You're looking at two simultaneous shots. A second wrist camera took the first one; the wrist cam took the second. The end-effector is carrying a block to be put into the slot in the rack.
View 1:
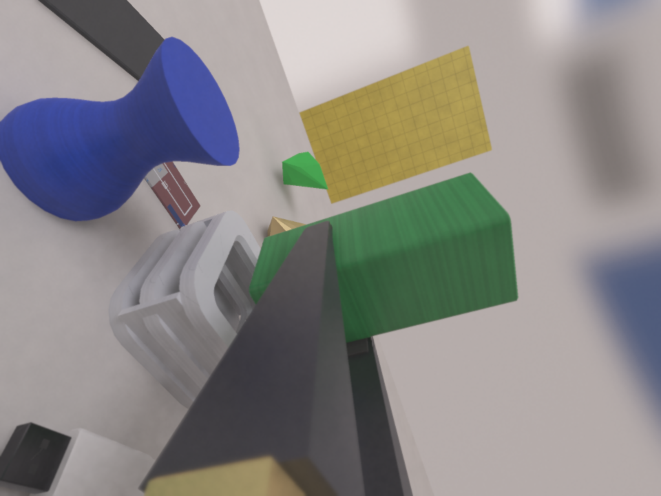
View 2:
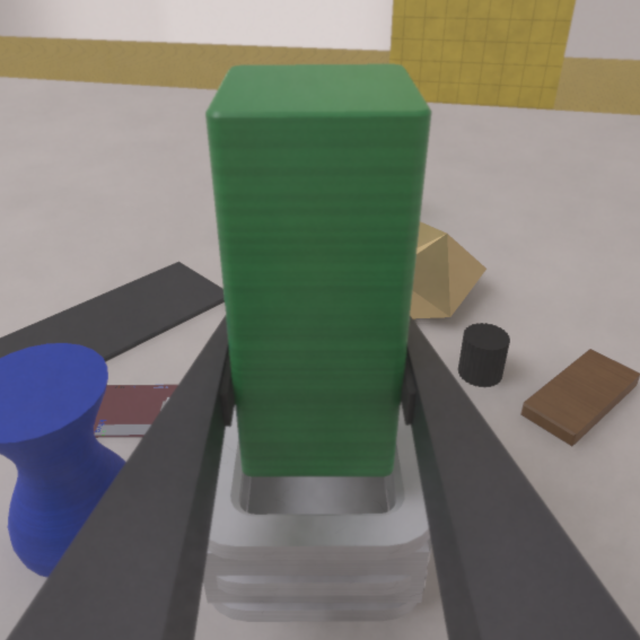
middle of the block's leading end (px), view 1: [276, 295]
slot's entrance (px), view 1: [253, 299]
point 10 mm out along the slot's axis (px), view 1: [274, 293]
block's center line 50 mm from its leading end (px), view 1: [393, 262]
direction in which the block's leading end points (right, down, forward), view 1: [-0.94, 0.28, 0.19]
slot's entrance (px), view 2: [316, 446]
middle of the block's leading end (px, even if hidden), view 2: [316, 422]
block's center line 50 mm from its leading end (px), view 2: [317, 261]
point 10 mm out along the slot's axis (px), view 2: [316, 421]
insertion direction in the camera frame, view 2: [0.02, 0.84, 0.55]
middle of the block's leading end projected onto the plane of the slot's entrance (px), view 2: [317, 450]
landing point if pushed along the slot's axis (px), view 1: [252, 302]

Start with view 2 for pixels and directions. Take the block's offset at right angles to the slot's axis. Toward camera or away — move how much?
1.5 mm away from the camera.

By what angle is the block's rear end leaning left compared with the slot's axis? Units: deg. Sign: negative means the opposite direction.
-0.7
